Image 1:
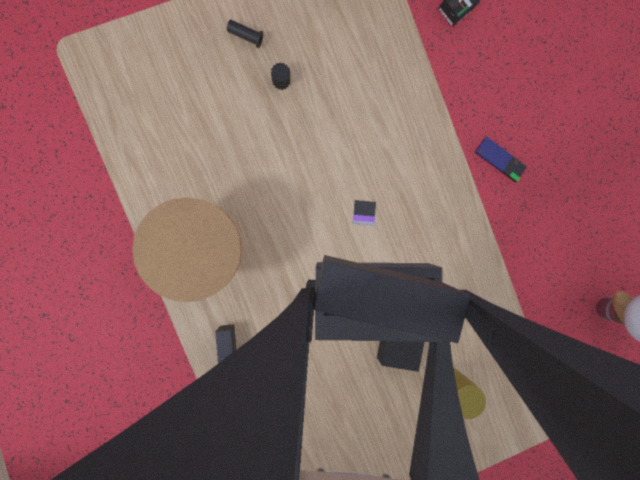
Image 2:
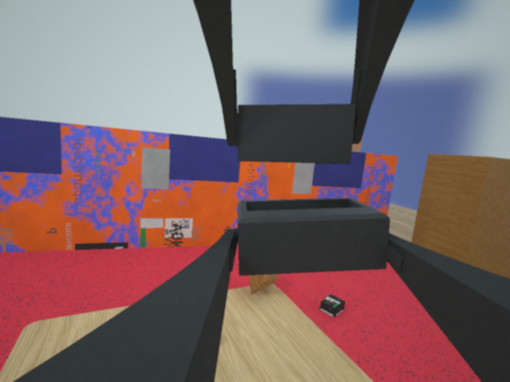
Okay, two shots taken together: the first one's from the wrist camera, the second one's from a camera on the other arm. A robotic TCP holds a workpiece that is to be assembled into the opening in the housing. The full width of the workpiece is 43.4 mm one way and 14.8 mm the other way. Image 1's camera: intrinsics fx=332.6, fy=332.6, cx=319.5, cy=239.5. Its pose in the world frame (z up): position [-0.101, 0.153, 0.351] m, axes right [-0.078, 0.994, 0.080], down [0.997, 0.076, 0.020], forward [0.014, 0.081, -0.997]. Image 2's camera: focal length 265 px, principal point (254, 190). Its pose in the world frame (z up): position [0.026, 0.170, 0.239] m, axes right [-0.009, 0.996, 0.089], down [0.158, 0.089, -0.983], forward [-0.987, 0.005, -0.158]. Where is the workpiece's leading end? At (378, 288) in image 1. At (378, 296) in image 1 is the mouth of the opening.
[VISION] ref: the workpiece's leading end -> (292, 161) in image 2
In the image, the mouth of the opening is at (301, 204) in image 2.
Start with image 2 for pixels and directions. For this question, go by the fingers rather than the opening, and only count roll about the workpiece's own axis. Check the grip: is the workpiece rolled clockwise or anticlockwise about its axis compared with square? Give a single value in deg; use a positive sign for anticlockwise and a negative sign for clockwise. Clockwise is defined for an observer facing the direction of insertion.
-12.9
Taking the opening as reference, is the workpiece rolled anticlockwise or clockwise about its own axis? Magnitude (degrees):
clockwise, 12.9°
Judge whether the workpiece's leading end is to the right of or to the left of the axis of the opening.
left
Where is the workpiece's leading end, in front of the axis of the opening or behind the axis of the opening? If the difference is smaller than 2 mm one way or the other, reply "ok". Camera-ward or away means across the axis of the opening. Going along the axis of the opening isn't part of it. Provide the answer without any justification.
behind
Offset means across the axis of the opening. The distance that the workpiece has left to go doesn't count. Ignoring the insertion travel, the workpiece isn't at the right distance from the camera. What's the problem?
It's too far from the camera.
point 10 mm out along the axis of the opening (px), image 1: (382, 302)
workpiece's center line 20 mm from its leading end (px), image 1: (391, 301)
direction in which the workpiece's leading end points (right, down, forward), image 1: [0.00, -0.04, 1.00]
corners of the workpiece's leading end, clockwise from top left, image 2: (237, 161), (244, 159), (344, 161), (350, 164)
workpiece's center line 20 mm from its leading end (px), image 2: (294, 111)
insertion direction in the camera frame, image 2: [0.02, 0.98, 0.17]
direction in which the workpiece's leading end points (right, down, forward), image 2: [-0.01, 0.98, 0.18]
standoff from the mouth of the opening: 16.9 mm
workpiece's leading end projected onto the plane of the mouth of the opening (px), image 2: (292, 201)
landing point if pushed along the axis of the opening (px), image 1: (372, 281)
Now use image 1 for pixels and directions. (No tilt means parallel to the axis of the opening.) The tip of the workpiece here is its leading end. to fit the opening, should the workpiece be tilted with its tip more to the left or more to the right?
right
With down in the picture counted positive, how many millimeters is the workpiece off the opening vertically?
-6.3 mm
